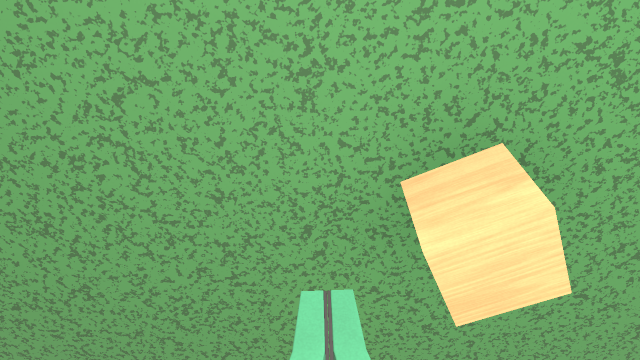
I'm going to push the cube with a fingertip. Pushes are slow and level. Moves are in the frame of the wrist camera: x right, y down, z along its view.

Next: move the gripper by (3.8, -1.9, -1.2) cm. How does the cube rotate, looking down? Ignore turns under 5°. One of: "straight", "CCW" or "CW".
CW
